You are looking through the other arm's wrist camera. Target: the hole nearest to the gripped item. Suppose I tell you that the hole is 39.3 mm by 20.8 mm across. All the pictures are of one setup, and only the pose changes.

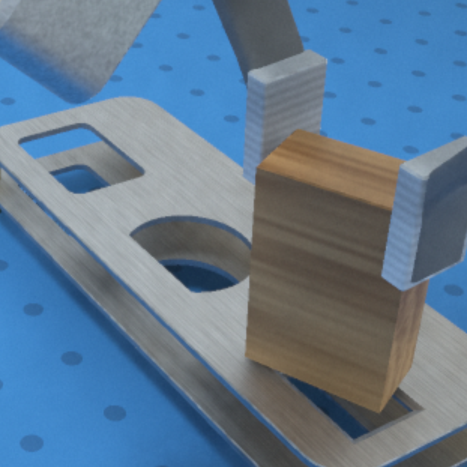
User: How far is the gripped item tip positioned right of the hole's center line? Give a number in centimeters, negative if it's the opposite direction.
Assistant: -0.2
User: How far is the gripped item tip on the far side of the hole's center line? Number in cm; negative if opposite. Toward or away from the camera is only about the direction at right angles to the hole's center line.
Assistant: +0.2
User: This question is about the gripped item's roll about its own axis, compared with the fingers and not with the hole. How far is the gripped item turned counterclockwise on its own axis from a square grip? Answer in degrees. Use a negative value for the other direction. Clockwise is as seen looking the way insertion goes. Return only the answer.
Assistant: +22.2
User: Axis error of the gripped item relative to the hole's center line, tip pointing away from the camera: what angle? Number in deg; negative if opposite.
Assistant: +3.5
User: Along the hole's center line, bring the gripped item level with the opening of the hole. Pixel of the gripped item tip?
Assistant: [325, 370]

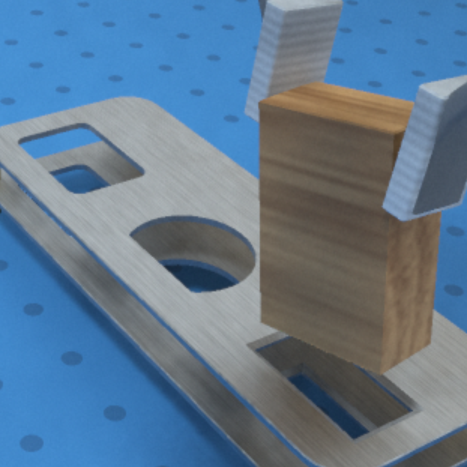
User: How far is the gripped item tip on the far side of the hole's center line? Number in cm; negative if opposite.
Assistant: 0.0
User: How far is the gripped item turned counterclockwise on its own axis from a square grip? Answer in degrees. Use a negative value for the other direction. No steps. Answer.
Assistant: +7.7
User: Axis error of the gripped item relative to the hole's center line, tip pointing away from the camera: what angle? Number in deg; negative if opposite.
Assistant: -7.6
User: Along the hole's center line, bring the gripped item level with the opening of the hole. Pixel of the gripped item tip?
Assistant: [332, 375]

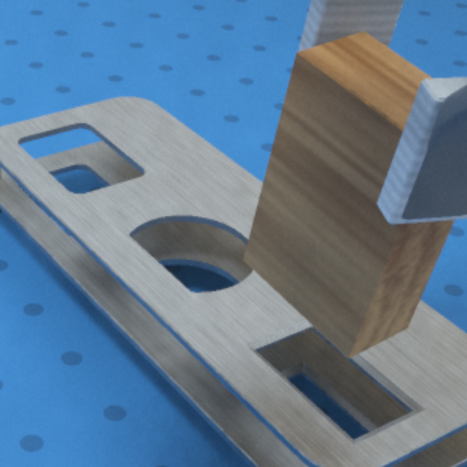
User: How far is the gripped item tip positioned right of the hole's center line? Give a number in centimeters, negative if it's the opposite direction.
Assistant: -0.7
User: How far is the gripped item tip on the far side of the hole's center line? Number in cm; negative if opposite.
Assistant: -0.3
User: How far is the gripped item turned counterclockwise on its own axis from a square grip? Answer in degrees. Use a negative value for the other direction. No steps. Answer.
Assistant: +22.0
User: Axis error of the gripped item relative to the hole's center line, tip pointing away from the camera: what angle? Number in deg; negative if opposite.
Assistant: +5.4
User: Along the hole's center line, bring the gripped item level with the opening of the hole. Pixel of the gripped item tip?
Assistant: [304, 377]

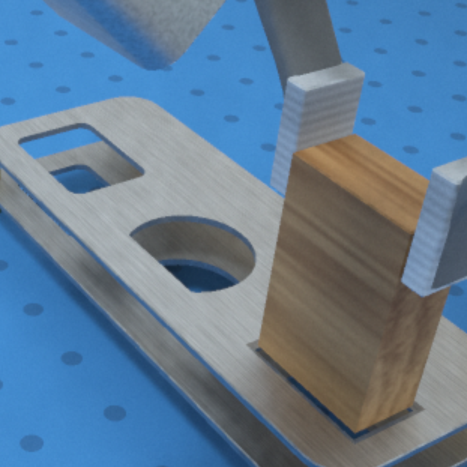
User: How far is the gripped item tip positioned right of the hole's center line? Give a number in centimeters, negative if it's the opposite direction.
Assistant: 0.0
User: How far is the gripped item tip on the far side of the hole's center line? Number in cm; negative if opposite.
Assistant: 0.0
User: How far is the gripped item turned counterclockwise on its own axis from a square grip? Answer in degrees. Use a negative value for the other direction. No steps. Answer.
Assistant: 0.0
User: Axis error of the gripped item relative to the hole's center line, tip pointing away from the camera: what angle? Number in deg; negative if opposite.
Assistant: 0.0
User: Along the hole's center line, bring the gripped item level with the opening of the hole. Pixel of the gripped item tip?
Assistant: [332, 376]

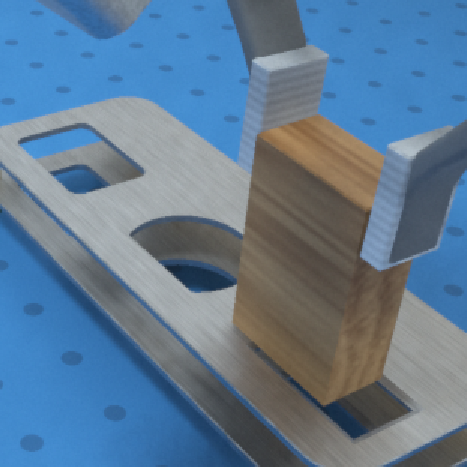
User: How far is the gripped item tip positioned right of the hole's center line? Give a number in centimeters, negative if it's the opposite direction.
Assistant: -0.9
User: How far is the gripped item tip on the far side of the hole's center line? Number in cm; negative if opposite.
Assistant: +0.7
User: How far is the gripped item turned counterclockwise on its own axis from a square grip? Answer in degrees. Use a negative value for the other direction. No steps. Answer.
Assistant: 0.0
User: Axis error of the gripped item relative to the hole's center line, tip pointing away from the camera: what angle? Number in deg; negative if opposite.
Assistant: +1.3
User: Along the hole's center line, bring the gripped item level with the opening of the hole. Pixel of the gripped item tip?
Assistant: [304, 352]

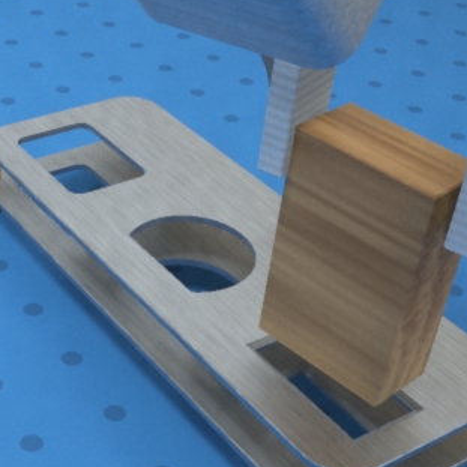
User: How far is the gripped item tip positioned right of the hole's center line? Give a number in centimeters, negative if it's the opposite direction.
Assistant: 0.0
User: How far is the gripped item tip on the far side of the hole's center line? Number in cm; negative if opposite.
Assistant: 0.0
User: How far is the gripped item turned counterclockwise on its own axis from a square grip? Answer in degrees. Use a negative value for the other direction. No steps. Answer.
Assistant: -10.0
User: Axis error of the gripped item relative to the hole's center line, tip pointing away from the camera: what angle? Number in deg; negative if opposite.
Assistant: 0.0
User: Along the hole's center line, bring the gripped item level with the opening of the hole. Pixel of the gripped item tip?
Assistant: [332, 376]

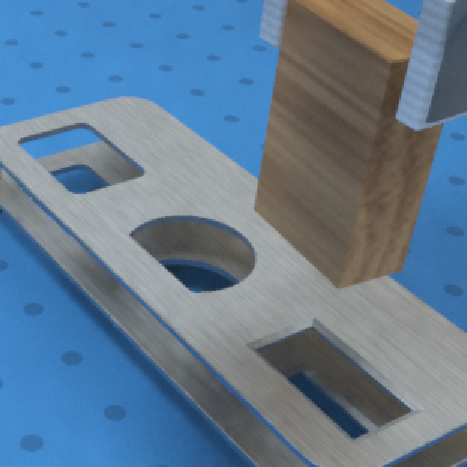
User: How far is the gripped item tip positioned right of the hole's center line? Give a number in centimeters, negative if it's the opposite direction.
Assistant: -1.0
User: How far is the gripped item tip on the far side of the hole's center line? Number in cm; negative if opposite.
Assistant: +1.8
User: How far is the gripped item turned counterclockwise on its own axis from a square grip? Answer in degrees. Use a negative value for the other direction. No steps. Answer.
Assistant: -6.1
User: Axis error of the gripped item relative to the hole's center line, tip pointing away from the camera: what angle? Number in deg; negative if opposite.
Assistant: 0.0
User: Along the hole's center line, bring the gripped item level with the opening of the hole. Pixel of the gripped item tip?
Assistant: [306, 327]

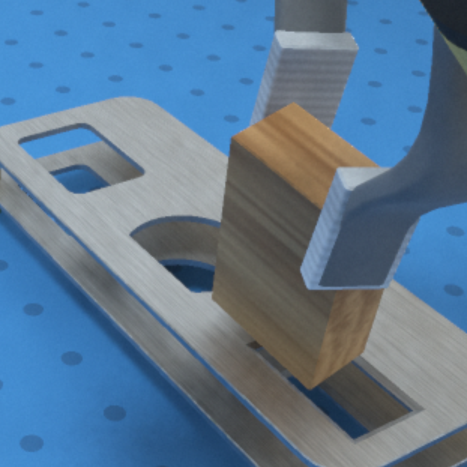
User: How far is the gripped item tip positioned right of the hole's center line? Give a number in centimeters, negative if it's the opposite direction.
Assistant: -1.5
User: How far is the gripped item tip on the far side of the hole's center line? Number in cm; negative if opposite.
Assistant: +1.0
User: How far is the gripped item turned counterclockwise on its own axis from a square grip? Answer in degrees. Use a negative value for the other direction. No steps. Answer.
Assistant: +29.2
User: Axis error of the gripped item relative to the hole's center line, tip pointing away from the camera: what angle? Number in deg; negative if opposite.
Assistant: +13.5
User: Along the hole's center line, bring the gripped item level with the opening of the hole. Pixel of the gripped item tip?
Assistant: [282, 341]
